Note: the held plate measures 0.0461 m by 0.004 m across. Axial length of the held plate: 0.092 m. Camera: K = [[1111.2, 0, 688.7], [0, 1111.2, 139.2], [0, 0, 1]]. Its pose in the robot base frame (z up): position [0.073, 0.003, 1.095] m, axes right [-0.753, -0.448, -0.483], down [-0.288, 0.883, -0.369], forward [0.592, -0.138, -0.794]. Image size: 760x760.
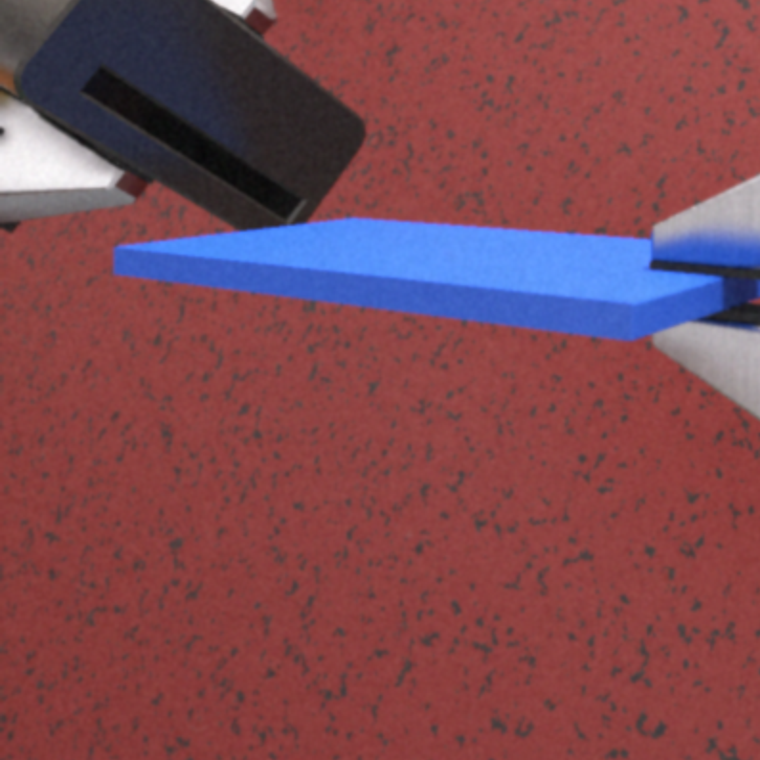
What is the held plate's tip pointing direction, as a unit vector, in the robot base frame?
[0.95, 0.30, 0.01]

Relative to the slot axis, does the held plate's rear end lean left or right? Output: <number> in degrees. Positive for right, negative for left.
14

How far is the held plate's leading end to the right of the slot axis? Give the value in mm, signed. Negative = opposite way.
-5.4

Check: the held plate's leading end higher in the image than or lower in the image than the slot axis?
lower

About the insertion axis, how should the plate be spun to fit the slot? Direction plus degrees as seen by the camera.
CW 32°

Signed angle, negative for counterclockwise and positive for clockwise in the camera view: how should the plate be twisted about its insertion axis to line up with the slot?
32°

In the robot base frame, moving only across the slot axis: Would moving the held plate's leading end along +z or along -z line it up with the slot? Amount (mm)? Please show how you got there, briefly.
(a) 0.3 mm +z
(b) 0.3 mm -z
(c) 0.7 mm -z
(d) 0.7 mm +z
Move right ≈ 5.4 mm, along [-0.04, -0.65, -0.76]
Move toward the bottom of the picture ≈ -7.4 mm, along [-0.04, 0.76, -0.65]
z: 5.4 × -0.76 + -7.4 × -0.65 = 0.7 mm
So: d

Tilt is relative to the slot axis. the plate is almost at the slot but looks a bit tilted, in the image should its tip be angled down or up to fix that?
its tip should be angled up.

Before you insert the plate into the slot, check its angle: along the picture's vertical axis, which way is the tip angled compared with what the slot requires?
Down
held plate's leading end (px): (246, 243)
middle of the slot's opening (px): (203, 151)
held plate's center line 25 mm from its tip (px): (352, 253)
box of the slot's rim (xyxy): [83, 67, 303, 222]
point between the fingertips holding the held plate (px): (661, 282)
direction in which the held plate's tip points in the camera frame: [-0.86, -0.02, 0.51]
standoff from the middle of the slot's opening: 25.0 mm
